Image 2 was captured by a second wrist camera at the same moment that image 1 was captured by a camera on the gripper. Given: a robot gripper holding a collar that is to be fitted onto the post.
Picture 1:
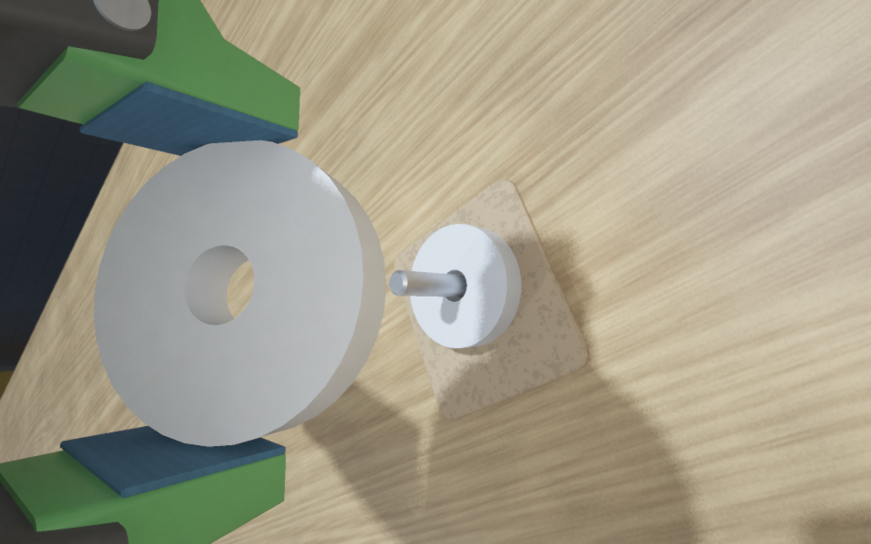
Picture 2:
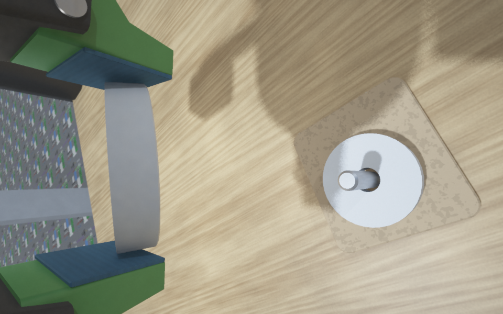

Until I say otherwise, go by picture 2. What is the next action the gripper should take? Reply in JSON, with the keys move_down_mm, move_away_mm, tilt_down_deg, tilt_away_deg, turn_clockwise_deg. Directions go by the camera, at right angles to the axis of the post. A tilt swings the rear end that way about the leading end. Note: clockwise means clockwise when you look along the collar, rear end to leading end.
{"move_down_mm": 4.0, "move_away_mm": -30.2, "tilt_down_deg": -6, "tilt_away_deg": -27, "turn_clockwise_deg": 0}
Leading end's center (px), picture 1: (257, 292)
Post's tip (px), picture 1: (395, 282)
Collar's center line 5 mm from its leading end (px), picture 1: (235, 287)
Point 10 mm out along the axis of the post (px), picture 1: (368, 281)
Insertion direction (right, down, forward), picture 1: [0.66, 0.05, 0.75]
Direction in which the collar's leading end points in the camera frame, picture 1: [0.24, 0.16, 0.96]
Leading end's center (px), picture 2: (148, 165)
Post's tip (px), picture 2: (347, 180)
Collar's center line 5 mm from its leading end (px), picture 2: (126, 166)
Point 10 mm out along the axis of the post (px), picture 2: (336, 181)
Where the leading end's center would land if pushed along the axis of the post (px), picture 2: (273, 169)
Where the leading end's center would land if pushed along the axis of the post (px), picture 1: (486, 297)
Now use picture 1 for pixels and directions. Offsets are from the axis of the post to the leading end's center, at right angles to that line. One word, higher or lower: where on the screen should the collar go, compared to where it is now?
higher
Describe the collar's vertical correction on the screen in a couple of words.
Move it up
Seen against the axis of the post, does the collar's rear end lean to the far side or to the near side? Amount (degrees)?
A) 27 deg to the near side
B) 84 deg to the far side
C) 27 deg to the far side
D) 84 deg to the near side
A
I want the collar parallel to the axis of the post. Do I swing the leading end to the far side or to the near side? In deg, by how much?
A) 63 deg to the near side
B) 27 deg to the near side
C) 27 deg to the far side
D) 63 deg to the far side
B
